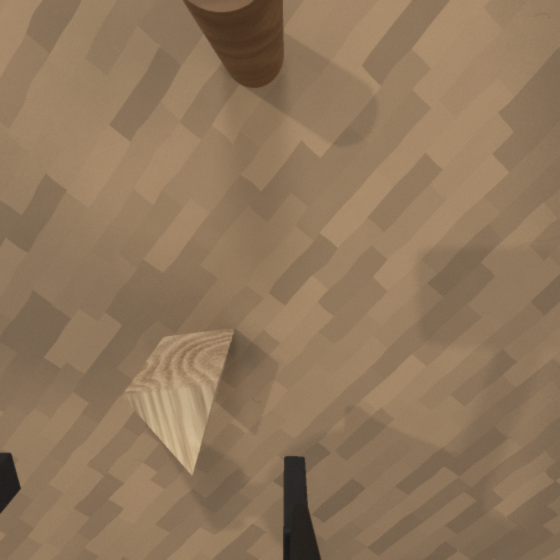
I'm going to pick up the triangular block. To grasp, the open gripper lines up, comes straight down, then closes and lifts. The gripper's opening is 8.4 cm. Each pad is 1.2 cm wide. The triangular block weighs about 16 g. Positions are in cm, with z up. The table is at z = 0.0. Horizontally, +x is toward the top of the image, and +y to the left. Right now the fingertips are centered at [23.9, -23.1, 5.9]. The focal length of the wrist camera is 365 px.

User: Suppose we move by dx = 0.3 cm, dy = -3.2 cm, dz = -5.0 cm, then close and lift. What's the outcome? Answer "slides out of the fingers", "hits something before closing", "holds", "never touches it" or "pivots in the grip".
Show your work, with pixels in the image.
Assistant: Open fingertips: [166, 375] and [356, 377]
Their height above the table: 0.9 cm
Way in: clear.
The fingers overlap it by 3.6 cm from their tips.
Width at the pads: 1.9 cm
Once gripped, the pads press on it about 25° from head-on.
Weight: about 16 g
Center of mass: [192, 383], 0.5 cm horizontally from the middle of where it's gripped
The pads can hold that.
Answer: holds
